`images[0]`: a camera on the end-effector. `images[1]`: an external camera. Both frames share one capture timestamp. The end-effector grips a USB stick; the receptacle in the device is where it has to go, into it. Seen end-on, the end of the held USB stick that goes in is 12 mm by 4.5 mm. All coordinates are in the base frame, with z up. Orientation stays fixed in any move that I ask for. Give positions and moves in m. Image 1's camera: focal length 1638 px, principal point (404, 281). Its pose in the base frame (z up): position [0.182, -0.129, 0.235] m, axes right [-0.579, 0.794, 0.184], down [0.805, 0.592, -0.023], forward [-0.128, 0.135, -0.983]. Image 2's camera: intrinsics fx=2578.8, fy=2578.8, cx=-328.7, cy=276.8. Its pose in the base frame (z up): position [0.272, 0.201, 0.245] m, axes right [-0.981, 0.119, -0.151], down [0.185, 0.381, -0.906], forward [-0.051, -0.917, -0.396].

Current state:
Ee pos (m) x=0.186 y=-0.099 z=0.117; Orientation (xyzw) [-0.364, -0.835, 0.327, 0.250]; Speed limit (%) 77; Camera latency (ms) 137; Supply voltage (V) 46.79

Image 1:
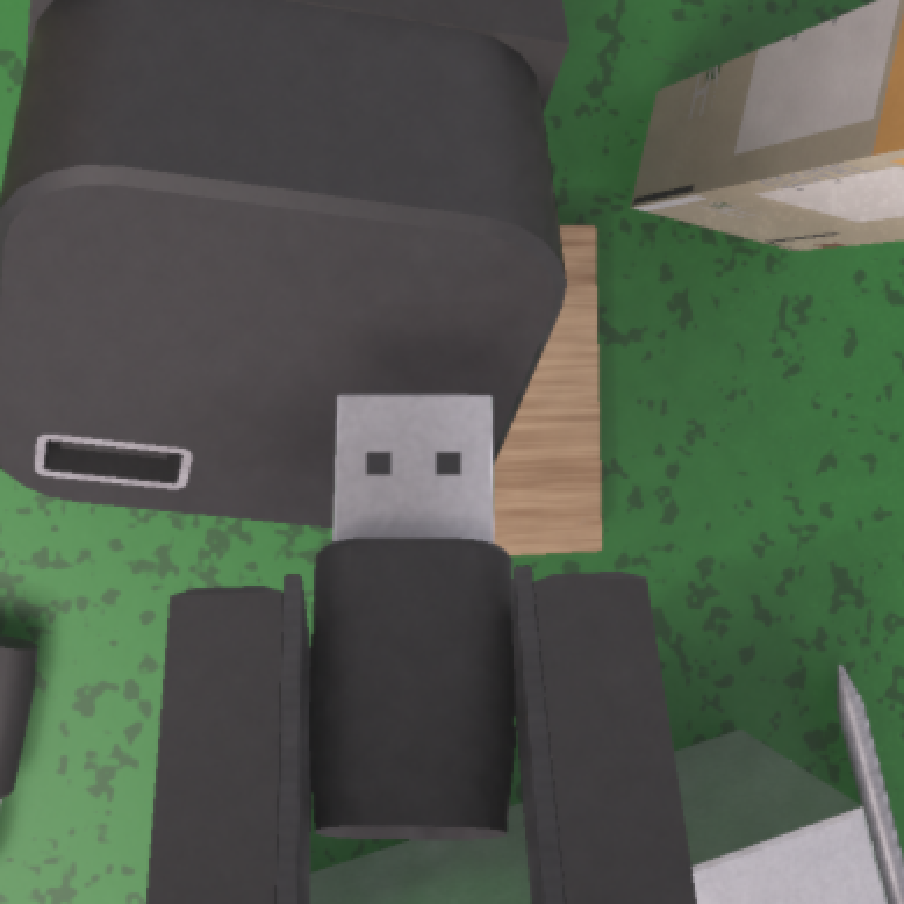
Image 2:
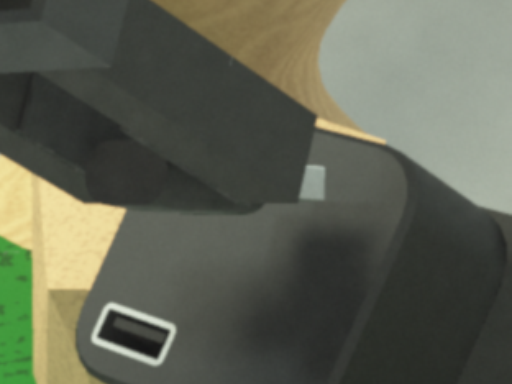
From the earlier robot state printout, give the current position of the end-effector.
x=0.186 y=-0.099 z=0.117

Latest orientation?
[-0.364, -0.835, 0.327, 0.250]

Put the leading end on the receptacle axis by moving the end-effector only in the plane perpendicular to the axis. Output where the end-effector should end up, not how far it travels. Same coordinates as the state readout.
x=0.211 y=-0.110 z=0.099
